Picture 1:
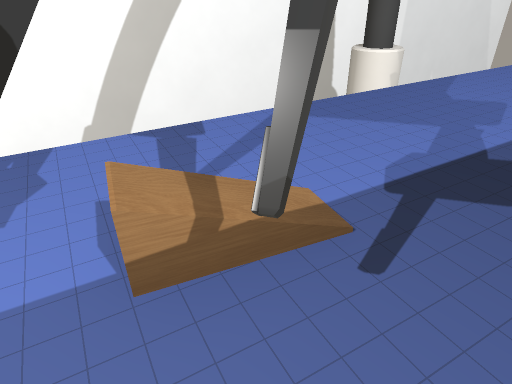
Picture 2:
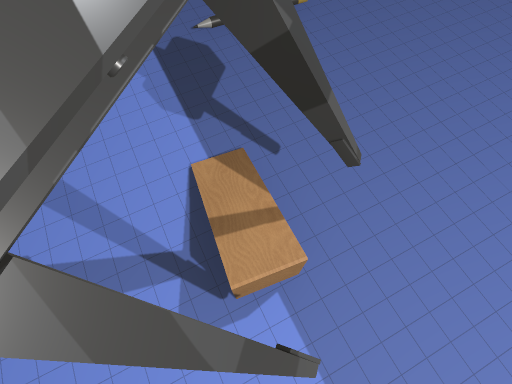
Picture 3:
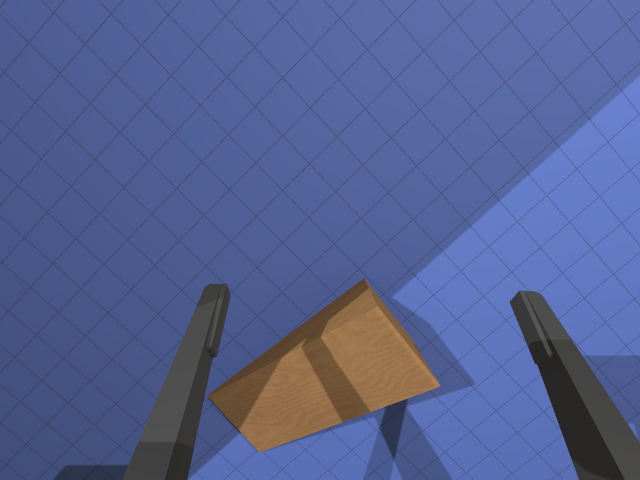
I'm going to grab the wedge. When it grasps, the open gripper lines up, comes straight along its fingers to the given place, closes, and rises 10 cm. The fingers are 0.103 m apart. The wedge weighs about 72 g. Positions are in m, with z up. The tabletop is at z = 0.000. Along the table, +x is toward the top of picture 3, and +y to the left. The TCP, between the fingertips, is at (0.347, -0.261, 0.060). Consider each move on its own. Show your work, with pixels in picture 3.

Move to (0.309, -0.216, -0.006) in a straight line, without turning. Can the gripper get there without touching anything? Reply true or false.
Path of the gripper's tip: (371, 292) to (274, 320)
Height above the table: 0.060 m to -0.006 m
After 0.045 m, a finger hits the wedge at (433, 376).
Answer: false

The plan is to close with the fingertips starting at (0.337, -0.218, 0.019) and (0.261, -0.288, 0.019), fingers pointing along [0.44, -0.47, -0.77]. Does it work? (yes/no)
Open fingertips: (270, 287) and (407, 427)
Their height above the table: 0.019 m
Way in: clear.
The fingers overlap it by 0.014 m from their tips.
Width at the pads: 0.046 m
Once gripped, the pads press on it head-on.
Weight: about 72 g
Center of mass: (333, 364)
The pads can hold that.
Answer: yes

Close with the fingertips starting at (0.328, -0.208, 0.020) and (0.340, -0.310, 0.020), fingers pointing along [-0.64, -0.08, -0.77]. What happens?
Open fingertips: (249, 305) and (459, 280)
Their height above the table: 0.020 m
Way in: clear.
The fingers overlap it by 0.006 m from their tips.
They only catch its edge, so the first finger pushes it aside.
Answer: A finger catches its edge, and pushes it aside.

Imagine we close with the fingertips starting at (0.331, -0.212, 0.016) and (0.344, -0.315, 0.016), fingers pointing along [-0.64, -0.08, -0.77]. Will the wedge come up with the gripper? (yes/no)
Open fingertips: (260, 296) and (466, 272)
Their height above the table: 0.016 m
Way in: clear.
The fingers overlap it by 0.002 m from their tips.
They only catch its edge, so the first finger pushes it aside.
Answer: no

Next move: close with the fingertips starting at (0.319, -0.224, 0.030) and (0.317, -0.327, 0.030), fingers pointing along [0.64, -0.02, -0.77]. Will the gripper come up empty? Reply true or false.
Open fingertips: (281, 330) and (502, 335)
Their height above the table: 0.030 m
Way in: clear.
The fingers overlap it by 0.021 m from their tips.
They meet a corner or a slope.
That's too steep for friction to hold.
Answer: true

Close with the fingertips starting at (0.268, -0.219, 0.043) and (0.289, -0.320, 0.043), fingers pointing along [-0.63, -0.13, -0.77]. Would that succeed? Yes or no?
Open fingertips: (268, 450) and (496, 408)
Their height above the table: 0.043 m
Way in: clear.
Between the pads: nothing. They close 0.006 m to the side of it.
Answer: No

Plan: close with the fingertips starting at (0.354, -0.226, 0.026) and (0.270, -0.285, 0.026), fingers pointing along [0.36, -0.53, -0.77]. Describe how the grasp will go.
Open fingertips: (285, 254) and (405, 421)
Their height above the table: 0.026 m
Way in: clear.
The fingers overlap it by 0.011 m from their tips.
Width at the pads: 0.047 m
Once gripped, the pads press on it about 5° from head-on.
Weight: about 72 g
Center of mass: (333, 364)
The pads can hold that.
Answer: It's held firmly, and lifts cleanly.

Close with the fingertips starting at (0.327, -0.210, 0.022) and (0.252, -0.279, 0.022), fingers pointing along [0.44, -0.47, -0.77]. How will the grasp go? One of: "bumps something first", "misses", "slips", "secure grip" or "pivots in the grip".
Open fingertips: (252, 307) and (391, 447)
Their height above the table: 0.022 m
Way in: clear.
The fingers overlap it by 0.007 m from their tips.
Width at the pads: 0.045 m
Once gripped, the pads press on it about 5° from head-on.
Weight: about 72 g
Center of mass: (333, 364)
The pads can hold that.
Answer: secure grip
